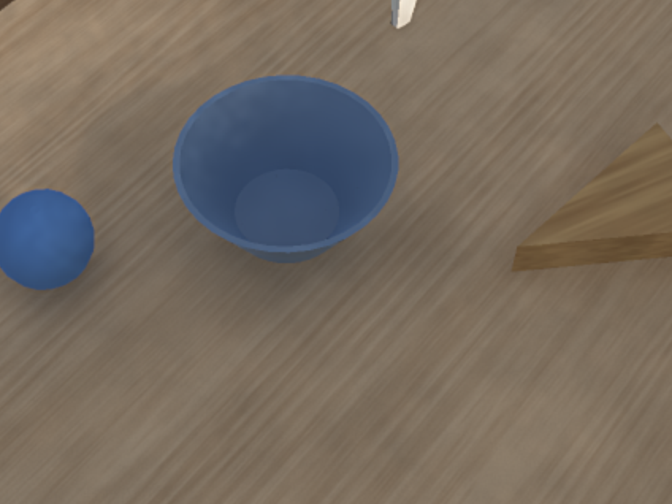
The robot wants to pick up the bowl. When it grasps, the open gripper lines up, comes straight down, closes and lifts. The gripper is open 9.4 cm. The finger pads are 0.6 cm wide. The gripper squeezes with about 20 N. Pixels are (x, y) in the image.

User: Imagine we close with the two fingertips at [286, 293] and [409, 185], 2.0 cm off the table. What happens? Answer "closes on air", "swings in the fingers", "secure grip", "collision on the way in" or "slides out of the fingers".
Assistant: slides out of the fingers
